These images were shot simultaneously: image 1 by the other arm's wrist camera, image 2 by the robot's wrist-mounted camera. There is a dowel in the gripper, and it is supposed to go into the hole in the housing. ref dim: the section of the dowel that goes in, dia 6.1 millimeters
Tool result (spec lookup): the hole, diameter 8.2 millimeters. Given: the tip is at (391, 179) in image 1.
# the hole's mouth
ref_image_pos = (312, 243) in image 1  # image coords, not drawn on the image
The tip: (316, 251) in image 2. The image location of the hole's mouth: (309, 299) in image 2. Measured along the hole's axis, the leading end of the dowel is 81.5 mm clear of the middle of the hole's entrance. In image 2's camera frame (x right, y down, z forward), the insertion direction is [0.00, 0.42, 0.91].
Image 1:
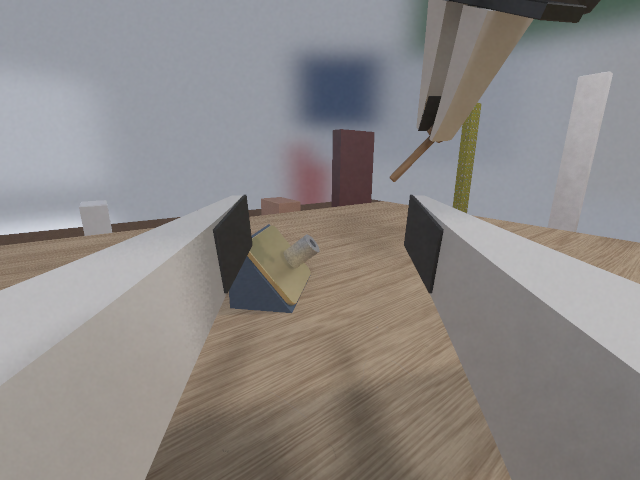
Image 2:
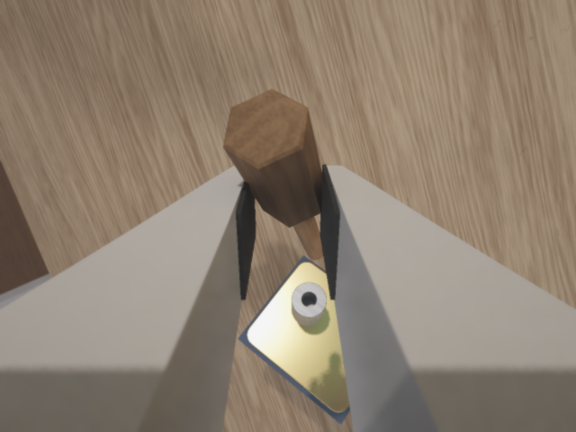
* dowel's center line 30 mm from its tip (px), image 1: (420, 150)
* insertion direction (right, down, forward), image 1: [-0.78, 0.57, 0.25]
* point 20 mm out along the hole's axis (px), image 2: (311, 289)
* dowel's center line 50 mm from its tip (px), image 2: (288, 184)
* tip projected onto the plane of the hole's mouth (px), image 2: (305, 305)
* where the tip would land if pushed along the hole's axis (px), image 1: (310, 240)
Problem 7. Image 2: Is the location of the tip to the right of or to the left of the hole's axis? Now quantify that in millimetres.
left, 1.8 mm
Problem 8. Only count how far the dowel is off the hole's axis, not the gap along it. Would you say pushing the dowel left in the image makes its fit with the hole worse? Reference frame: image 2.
Yes
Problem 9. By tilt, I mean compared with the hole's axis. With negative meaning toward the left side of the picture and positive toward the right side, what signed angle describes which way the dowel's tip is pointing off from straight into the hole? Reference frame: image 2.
+10°
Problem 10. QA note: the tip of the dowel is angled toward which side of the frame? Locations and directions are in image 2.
Right
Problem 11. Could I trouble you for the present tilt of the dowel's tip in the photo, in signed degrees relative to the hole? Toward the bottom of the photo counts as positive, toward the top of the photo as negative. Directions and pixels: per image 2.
-3°
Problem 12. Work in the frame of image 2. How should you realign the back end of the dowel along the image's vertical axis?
Tilt it up
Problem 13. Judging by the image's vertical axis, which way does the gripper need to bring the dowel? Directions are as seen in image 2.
Up
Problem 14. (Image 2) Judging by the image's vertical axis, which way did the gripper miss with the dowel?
Down
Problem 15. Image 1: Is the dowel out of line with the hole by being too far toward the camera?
Yes
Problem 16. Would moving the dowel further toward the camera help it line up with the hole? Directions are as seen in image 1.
No
